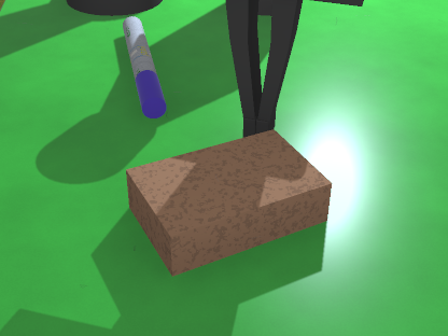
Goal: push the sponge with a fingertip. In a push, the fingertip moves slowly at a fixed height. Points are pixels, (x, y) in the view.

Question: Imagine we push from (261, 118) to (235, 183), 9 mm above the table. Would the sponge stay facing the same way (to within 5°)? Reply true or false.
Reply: false
